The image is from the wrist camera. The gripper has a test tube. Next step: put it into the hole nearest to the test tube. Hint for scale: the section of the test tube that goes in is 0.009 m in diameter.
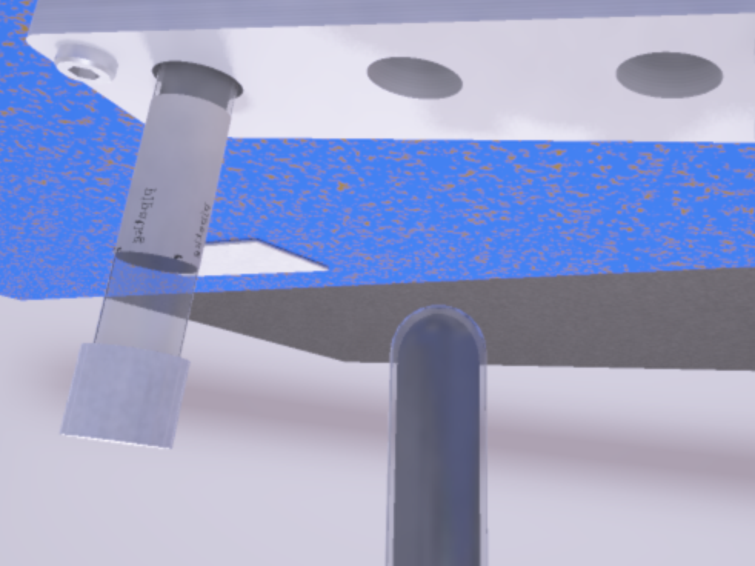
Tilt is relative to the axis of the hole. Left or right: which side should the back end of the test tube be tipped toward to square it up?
Left

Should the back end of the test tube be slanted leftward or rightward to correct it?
It should be slanted leftward.

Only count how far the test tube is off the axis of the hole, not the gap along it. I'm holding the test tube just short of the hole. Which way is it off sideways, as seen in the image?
Right.

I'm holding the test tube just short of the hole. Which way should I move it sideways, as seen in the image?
Left.

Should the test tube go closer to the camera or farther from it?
Farther

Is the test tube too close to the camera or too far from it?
Too close
